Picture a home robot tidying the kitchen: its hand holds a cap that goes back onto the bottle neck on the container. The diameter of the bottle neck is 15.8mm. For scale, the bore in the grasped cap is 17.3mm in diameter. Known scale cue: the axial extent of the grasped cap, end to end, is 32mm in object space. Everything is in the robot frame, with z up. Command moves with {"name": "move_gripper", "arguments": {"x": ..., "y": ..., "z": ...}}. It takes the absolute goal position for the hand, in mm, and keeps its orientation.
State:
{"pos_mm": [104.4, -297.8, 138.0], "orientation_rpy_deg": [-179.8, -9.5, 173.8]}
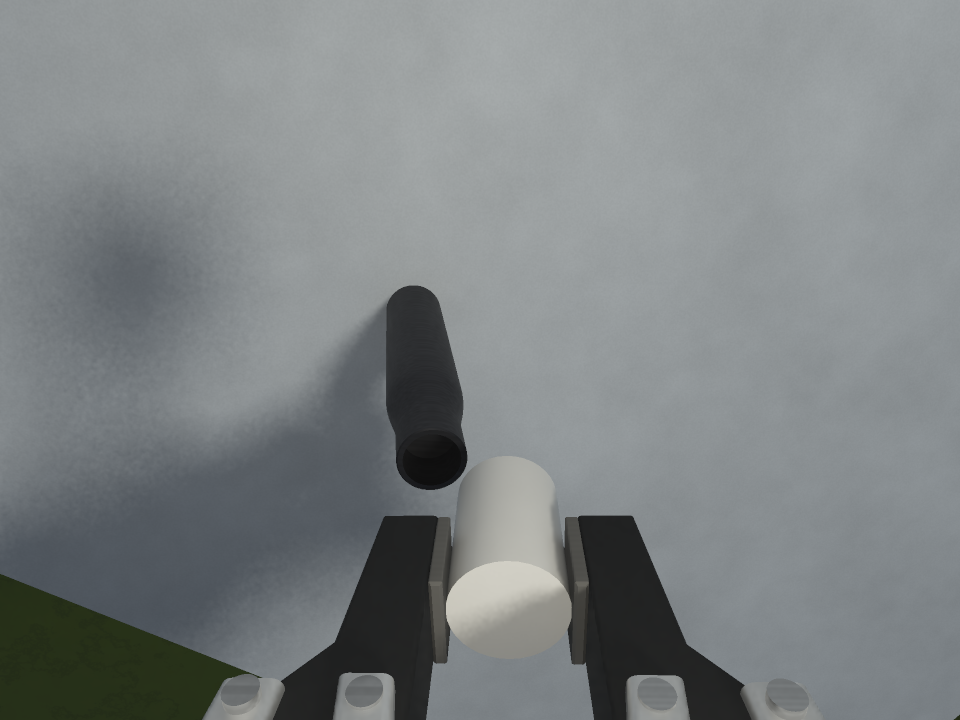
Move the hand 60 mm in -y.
{"name": "move_gripper", "arguments": {"x": 104.4, "y": -357.8, "z": 138.0}}

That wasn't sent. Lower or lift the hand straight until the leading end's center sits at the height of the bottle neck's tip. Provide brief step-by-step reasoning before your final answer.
Now at [104.4, -297.8, 138.0]
Move by [0.0, 0.0, -13.1]
x: 104.4 + 0.0 = 104.4
y: -297.8 + 0.0 = -297.8
z: 138.0 - 13.1 = 124.9
Answer: {"name": "move_gripper", "arguments": {"x": 104.4, "y": -297.8, "z": 124.9}}
